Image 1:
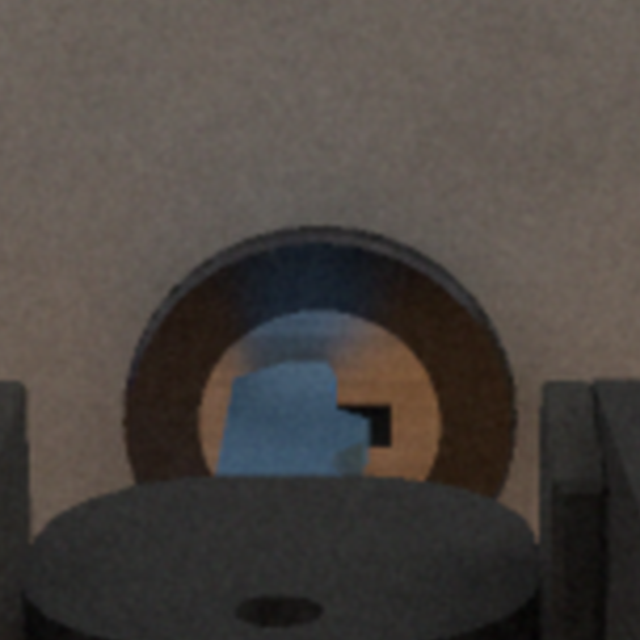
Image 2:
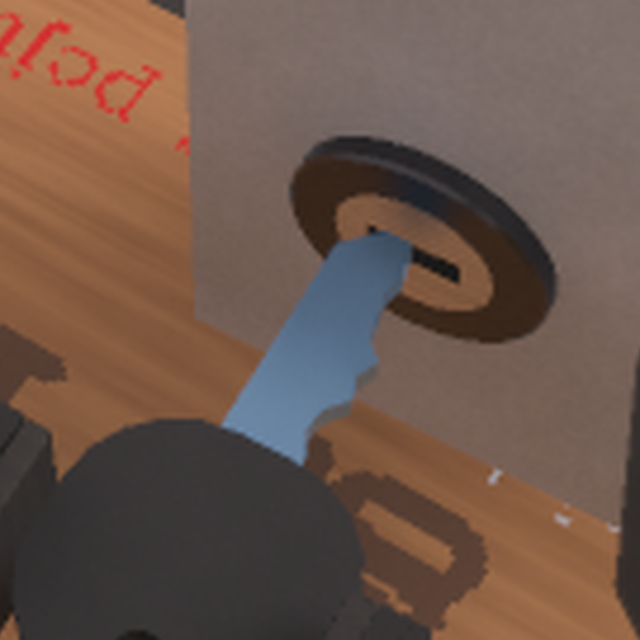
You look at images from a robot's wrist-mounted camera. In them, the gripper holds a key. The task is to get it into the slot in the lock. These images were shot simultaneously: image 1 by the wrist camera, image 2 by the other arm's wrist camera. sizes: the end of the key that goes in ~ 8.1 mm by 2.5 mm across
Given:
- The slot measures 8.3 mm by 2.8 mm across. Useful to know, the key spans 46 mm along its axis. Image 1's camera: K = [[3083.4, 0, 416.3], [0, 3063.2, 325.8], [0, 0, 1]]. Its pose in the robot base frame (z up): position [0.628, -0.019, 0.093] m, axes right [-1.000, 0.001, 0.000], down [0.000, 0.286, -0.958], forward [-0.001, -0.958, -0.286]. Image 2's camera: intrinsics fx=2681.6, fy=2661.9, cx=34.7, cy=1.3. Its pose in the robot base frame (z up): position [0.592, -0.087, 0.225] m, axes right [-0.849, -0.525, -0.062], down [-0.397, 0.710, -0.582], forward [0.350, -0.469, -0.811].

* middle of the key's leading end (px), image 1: [306, 383]
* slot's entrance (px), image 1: [319, 425]
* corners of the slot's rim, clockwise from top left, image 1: [248, 403], [391, 402], [391, 448], [248, 448]
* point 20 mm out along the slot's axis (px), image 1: [308, 546]
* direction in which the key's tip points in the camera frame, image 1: [0.00, -0.28, 0.96]
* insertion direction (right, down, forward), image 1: [0.00, -0.29, 0.96]
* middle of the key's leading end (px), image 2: [398, 245]
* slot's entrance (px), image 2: [413, 253]
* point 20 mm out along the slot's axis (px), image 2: [293, 448]
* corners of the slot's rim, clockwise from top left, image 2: [367, 222], [461, 267], [459, 284], [366, 240]
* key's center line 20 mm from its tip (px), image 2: [277, 441]
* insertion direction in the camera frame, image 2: [0.53, -0.71, 0.47]
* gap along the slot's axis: 1.6 mm
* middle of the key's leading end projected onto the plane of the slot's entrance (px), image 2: [407, 230]
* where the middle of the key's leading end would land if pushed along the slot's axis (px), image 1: [307, 375]

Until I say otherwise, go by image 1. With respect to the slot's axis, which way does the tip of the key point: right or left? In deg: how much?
0 degrees

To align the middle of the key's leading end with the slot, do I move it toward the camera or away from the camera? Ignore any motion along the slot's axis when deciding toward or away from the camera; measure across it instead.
away

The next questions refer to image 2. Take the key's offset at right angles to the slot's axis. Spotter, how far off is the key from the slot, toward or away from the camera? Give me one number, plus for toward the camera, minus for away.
+2.9 mm

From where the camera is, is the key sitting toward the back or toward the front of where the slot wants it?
front
